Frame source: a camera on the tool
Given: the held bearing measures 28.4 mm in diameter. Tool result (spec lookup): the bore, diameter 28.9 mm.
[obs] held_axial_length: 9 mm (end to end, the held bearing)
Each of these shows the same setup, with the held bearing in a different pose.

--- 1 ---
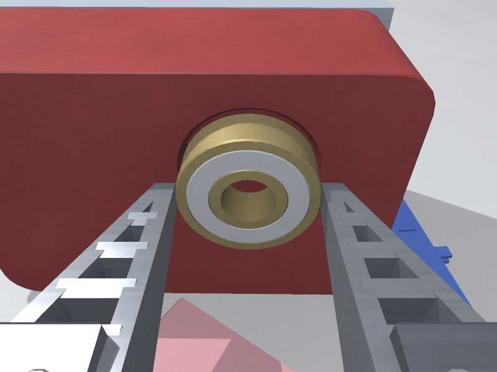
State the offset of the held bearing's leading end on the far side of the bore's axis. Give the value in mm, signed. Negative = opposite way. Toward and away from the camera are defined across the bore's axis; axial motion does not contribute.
0.0
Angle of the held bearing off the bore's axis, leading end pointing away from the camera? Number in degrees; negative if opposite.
2
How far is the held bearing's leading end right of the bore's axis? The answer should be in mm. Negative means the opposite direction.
0.1
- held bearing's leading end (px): [249, 173]
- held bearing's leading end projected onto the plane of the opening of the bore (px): [249, 171]

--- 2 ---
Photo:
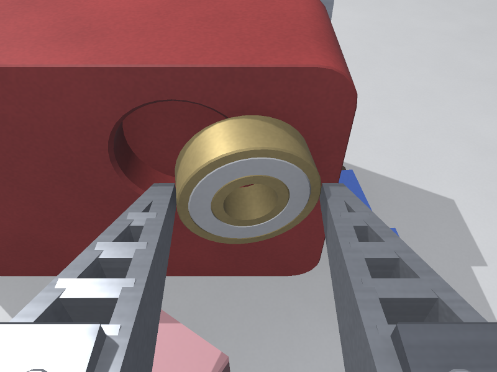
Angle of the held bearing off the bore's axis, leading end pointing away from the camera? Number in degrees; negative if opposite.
-1
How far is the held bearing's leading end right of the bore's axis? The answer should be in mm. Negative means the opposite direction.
13.1
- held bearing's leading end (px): [243, 170]
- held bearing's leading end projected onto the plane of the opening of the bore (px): [243, 161]

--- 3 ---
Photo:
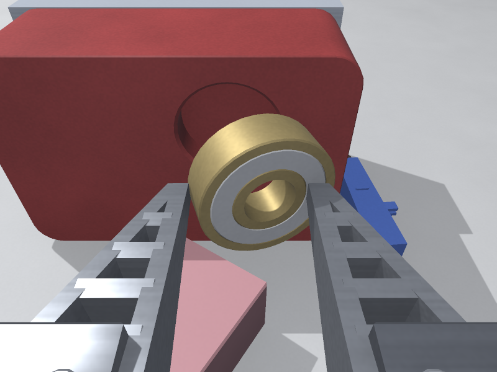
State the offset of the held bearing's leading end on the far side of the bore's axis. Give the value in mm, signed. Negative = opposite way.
-8.5
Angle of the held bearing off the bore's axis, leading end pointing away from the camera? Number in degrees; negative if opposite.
1
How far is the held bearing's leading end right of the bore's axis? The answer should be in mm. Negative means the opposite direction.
6.3
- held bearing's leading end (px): [254, 173]
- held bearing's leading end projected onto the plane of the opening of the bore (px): [253, 106]

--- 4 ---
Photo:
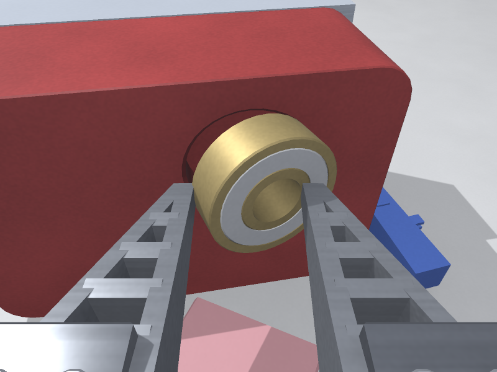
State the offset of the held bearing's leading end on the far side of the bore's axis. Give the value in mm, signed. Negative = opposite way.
-2.7
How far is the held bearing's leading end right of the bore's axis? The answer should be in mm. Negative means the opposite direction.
0.7
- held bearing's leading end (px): [255, 174]
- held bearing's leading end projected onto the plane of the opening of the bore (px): [250, 158]

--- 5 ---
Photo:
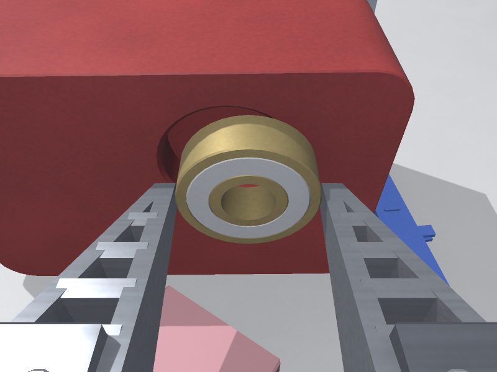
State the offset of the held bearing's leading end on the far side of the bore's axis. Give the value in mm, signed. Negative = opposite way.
-0.1
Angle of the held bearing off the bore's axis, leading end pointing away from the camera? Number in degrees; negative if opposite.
1
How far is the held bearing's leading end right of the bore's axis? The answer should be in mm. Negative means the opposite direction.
4.0
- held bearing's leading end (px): [248, 170]
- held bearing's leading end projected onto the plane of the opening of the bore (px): [248, 165]

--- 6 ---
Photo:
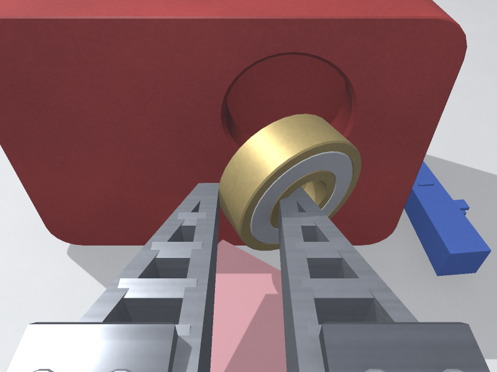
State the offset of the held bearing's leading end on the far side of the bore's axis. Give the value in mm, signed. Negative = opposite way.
4.2
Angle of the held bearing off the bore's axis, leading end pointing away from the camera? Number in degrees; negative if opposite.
-9
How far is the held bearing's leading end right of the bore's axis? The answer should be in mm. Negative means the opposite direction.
-3.4
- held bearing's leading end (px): [278, 172]
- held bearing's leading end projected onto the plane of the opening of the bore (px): [275, 134]
